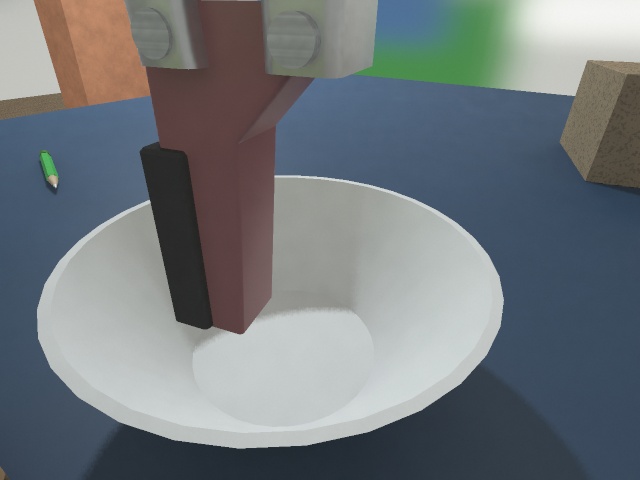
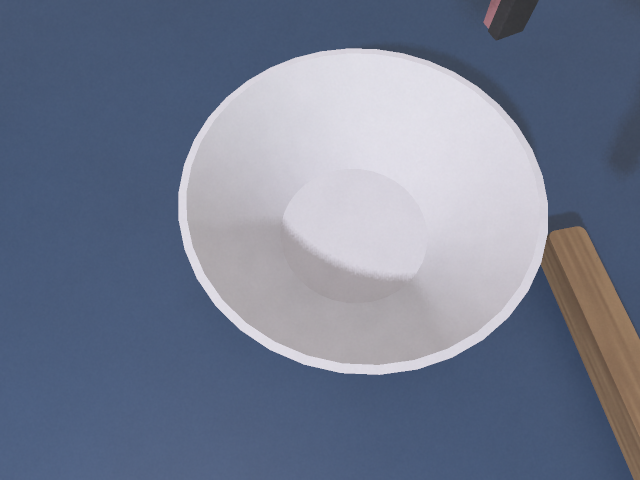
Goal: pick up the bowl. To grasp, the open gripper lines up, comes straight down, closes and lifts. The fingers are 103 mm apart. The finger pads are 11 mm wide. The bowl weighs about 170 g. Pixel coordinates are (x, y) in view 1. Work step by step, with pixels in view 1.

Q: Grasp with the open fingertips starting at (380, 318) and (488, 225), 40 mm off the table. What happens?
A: Way in: clear.
The fingers overlap it by 17 mm from their tips.
Width at the pads: 25 mm
Once gripped, the pads press on it about 20° from head-on.
Weight: about 170 g
Center of mass: (284, 311), 74 mm horizontally from the middle of where it's gripped
That's more twist than the pads can resist.
Answer: It swings in the fingers, since they grip too far from its center of mass.
